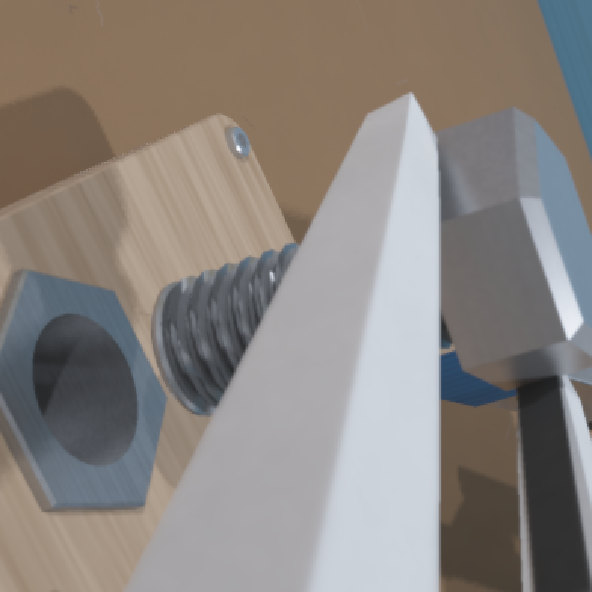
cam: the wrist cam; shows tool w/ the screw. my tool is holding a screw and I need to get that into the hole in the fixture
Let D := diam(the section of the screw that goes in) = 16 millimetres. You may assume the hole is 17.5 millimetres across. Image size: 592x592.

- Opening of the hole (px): [88, 388]
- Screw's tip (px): [187, 349]
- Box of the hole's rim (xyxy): [32, 313, 138, 465]
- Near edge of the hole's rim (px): [38, 406]
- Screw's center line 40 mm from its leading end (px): [522, 248]
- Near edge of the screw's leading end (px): [155, 361]
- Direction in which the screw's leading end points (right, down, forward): [-0.93, 0.30, 0.22]
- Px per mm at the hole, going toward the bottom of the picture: 9.0
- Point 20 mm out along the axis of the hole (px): [239, 332]
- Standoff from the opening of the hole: 11.0 mm
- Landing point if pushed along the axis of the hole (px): [107, 379]

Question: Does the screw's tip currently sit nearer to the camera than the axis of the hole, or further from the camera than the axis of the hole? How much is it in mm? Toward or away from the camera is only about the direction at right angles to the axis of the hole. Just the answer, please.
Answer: Further, 3.9 mm

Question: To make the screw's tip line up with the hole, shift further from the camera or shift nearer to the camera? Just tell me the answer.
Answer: Nearer

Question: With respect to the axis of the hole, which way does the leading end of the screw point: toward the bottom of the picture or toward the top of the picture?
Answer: Up

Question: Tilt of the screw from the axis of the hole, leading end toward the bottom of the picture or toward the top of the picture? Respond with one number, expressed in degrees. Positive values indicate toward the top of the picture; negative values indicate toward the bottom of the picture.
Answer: 3.0

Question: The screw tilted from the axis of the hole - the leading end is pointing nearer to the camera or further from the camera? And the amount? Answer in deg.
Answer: Nearer, 2.8°

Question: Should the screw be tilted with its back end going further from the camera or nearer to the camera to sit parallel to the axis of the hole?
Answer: Nearer
